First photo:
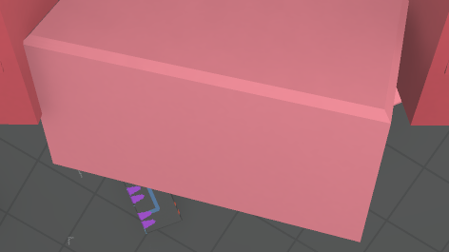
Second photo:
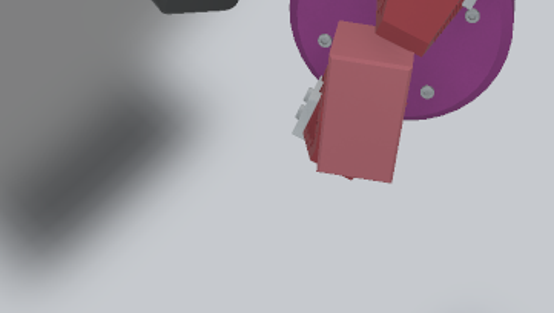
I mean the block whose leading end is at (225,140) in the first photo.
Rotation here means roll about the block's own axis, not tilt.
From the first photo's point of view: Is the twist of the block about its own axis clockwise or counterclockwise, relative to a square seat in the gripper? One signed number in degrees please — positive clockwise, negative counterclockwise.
17.1

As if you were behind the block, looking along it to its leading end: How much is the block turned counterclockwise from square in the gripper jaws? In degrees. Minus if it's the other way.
-17.1

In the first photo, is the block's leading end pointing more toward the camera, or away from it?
Away
